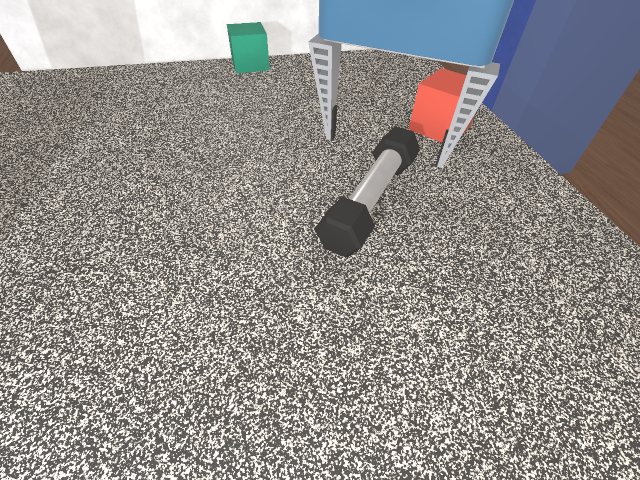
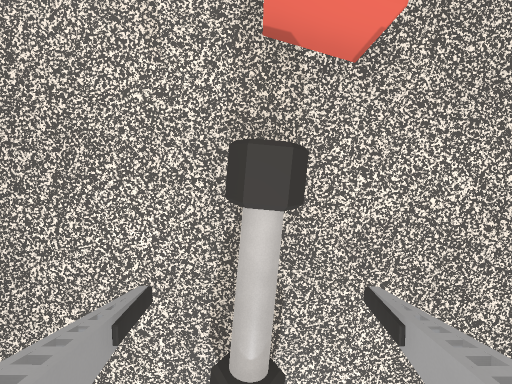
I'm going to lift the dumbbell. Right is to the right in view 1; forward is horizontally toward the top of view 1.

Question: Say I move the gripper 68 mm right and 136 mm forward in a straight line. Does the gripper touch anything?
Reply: Yes
